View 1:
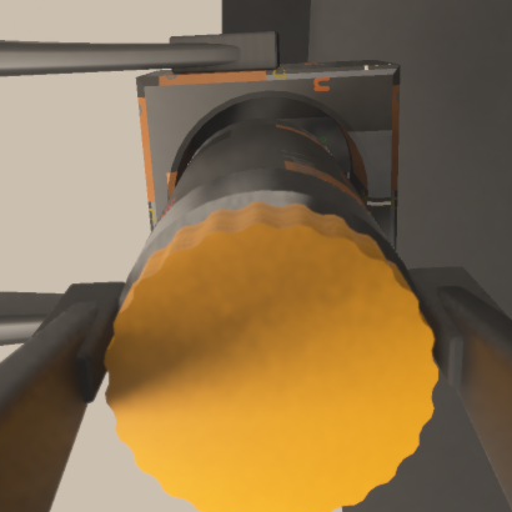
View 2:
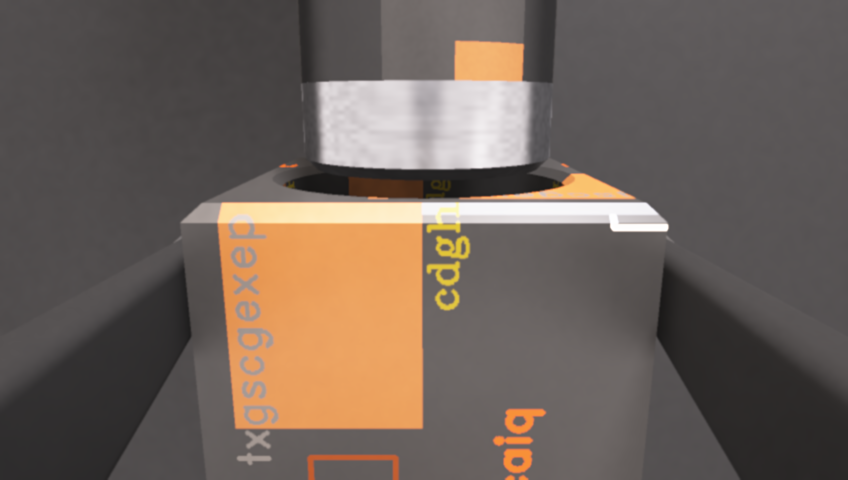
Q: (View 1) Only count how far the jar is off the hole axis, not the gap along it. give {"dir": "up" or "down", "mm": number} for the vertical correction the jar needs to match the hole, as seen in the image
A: {"dir": "up", "mm": 0.7}
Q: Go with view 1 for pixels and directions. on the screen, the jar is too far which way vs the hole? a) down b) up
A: a
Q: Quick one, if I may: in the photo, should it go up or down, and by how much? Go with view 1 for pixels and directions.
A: Up, 0.7 mm
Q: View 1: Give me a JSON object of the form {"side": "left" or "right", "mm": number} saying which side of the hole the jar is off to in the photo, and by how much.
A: {"side": "left", "mm": 2.4}
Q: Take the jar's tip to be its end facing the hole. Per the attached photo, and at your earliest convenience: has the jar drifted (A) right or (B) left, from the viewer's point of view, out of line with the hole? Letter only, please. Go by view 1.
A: B
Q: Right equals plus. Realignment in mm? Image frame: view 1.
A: 2.4 mm
